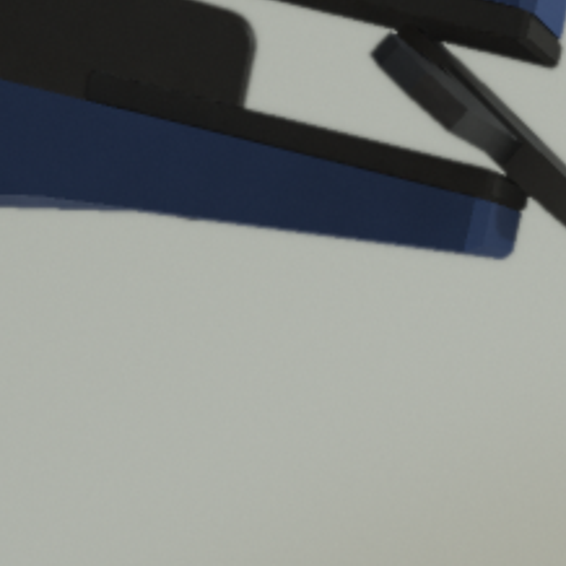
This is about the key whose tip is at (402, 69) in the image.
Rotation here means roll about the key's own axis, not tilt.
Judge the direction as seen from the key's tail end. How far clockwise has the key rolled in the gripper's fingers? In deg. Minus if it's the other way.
-31
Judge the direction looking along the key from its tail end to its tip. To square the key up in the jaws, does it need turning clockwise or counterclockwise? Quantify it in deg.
clockwise, 31 deg
